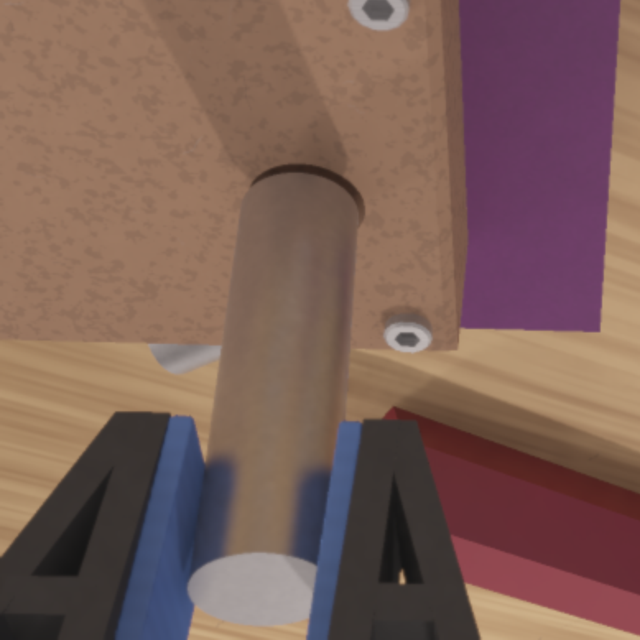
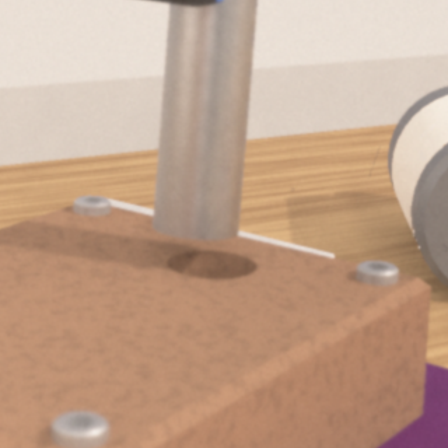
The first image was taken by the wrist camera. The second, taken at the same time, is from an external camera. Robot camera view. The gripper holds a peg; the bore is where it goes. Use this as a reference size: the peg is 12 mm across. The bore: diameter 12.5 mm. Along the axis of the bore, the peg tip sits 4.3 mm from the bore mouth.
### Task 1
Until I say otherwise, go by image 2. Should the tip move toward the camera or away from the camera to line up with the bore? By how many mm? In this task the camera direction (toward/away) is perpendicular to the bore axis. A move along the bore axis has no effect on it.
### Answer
toward, 2 mm
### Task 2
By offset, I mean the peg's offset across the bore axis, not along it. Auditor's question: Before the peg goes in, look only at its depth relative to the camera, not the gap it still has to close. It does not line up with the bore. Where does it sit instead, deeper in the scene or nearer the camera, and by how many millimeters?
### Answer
Deeper in the scene, 2 mm
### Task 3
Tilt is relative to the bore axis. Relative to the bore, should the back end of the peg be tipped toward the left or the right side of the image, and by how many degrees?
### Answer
Toward the left side, 2 degrees
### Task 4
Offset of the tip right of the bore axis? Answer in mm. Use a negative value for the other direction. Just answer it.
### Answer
-2
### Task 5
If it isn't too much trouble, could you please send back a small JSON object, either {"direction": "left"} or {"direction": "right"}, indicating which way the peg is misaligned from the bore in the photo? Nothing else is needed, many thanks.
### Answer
{"direction": "left"}
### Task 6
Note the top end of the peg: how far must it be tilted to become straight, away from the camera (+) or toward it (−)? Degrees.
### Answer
-3°
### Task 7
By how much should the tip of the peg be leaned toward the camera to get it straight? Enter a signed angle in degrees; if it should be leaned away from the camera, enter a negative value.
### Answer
-3°
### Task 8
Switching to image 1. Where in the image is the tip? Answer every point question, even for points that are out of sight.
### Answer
x=300, y=213
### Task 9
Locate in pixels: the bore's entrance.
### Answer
x=306, y=205
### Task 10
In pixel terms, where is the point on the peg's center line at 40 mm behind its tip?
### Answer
x=266, y=543
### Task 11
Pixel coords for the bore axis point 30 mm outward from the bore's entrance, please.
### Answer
x=261, y=431
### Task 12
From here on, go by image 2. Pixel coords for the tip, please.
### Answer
x=195, y=229
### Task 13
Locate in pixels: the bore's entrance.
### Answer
x=212, y=264
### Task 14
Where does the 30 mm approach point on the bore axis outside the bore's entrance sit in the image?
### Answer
x=221, y=49
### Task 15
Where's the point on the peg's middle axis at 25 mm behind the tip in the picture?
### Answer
x=209, y=50
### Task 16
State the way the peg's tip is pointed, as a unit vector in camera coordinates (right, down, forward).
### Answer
[-0.08, 0.99, 0.09]
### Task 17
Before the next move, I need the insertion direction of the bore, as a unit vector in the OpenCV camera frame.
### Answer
[-0.04, 0.99, 0.15]
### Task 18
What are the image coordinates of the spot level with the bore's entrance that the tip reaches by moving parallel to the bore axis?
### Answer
x=194, y=259
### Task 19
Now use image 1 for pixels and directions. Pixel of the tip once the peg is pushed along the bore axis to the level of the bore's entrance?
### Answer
x=305, y=184
